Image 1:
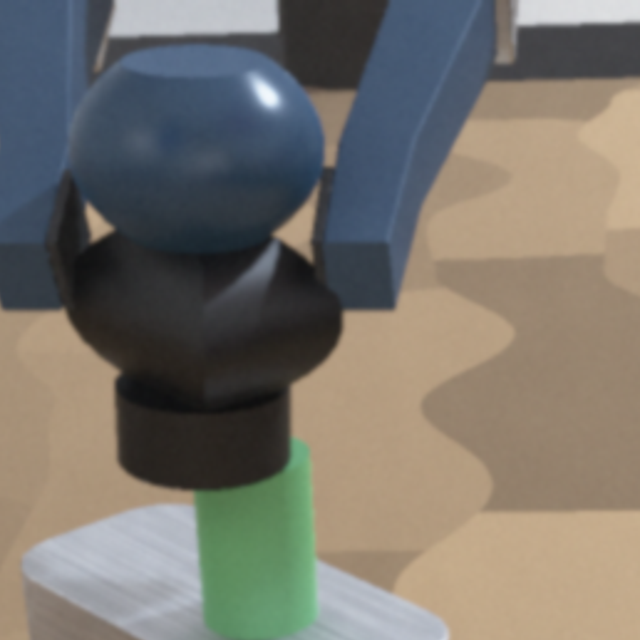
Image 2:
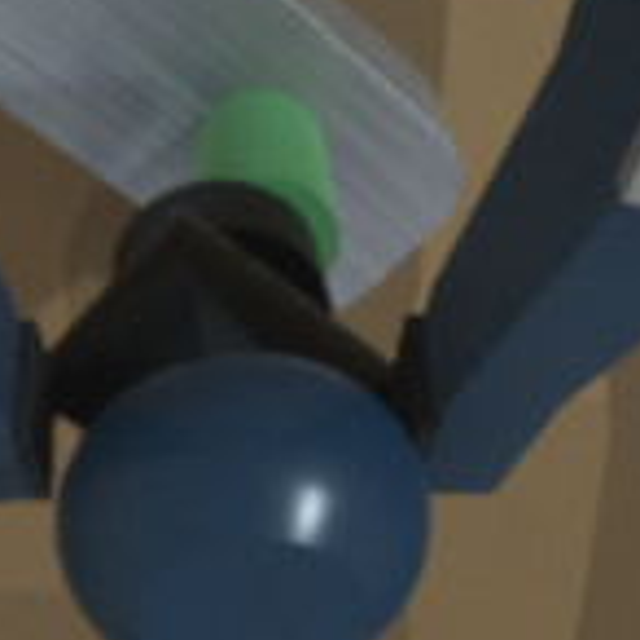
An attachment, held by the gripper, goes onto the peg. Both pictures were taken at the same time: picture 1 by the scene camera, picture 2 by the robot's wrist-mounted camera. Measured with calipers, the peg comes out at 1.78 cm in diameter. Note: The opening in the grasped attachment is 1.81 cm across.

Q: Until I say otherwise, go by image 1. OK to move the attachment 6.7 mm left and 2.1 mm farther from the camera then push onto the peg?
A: No. That move goes the wrong way. Tilt the attachment's back end 3° left, pivoting on its leading end. Move the attachment 6.7 mm right and 2.1 mm farther from the camera. Then slide it straight on.
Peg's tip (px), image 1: (250, 454)
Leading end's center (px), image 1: (204, 457)
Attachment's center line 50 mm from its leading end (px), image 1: (196, 112)
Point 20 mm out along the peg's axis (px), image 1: (241, 323)
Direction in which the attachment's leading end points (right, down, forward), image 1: [0.00, 0.87, 0.49]
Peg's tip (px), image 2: (266, 243)
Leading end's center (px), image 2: (216, 271)
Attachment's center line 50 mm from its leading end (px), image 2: (247, 566)
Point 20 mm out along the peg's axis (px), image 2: (273, 337)
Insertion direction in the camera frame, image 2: [-0.02, -0.70, 0.72]
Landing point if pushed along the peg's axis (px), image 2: (216, 268)
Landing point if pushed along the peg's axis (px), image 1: (204, 462)
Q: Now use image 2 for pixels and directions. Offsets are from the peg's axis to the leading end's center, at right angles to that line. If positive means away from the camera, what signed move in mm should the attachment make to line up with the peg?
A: -3.2 mm
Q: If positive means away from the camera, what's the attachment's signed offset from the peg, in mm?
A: +3.2 mm
